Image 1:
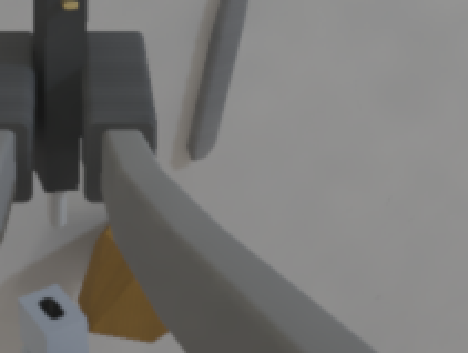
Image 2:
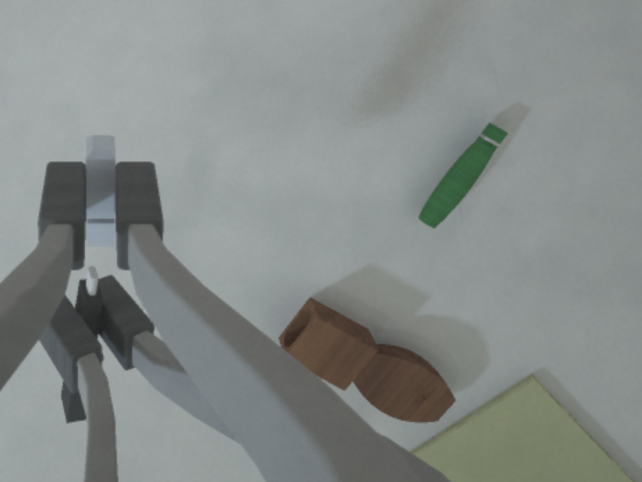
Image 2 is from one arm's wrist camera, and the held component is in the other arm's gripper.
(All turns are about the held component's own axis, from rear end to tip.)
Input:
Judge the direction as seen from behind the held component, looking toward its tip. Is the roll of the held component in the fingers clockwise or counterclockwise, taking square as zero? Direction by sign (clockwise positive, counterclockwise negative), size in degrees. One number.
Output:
-14
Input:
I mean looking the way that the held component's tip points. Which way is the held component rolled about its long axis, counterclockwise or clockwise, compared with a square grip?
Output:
counterclockwise
